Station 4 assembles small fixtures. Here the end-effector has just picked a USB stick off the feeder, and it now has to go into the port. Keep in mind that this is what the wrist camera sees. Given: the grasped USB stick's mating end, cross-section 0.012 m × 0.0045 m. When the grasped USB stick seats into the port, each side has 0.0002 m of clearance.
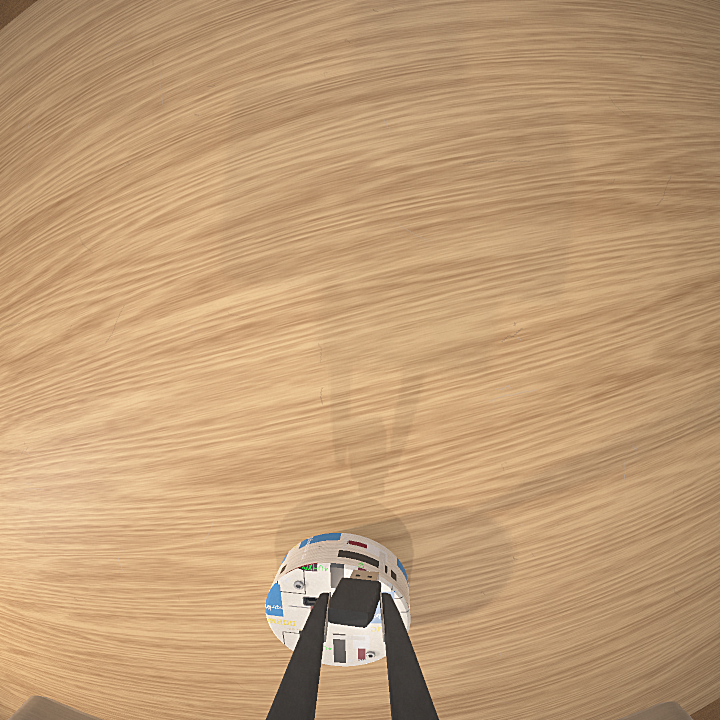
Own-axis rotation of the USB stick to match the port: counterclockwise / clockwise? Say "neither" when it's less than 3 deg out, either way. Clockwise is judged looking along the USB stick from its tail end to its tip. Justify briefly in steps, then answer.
Across its tip, its midline runs from (353, 573) to (379, 576)
Matched to the port, that would run from (353, 573) to (379, 576)
So it's rolled about 0°
=> neither
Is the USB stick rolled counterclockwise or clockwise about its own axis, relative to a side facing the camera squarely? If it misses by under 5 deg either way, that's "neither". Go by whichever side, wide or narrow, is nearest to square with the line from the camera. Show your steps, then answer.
Across its tip, its midline runs from (353, 573) to (379, 576)
Square to the camera, that would run from (353, 570) to (378, 579)
So it's rolled about 18° counterclockwise
=> counterclockwise
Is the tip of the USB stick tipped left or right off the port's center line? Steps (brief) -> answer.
Tip at (366, 574)
30 mm back along its center line: (351, 608)
If it were straight, that would be at (361, 616)
The difference has a component of 11.6 px left
At about 2.55 px/mm, that's 11.6 / 2.55 = 4.5 mm
Its tail end leans asin(4.5 / 30) = 9° that way, so its tip points right
=> right
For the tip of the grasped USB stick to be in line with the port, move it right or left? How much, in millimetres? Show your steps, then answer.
Tip at (366, 574), port at (316, 602)
Gap along the axis ≈ 2.4 mm
Pushed straight in, it lands at (366, 571)
Its miss has a component of 43.3 px right
Scale that way ≈ 2.12 px/mm
Offset = 43.3 / 2.12 = 20.4 mm
=> left, 20.4 mm
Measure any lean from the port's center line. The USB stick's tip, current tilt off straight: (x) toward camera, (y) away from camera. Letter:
y
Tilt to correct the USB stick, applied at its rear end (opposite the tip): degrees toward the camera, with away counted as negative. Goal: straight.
-7°
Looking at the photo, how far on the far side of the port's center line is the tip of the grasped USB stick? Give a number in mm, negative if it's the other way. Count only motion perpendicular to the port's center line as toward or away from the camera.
-24.1
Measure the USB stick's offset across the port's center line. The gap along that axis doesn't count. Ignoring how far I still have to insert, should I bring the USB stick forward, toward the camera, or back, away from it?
I should bring it back.
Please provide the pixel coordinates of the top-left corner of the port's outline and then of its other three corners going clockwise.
(303, 597), (329, 599), (329, 606), (304, 604)
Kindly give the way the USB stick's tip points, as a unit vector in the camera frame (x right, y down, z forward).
[0.20, 0.03, 0.98]
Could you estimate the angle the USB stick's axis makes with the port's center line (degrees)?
11 deg
